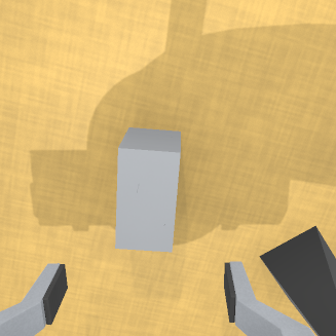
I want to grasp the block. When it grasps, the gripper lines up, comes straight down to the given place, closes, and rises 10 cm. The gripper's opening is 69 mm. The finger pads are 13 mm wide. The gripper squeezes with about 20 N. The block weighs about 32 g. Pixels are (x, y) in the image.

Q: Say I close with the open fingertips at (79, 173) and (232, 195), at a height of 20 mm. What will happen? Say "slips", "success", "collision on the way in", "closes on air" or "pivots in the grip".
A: success
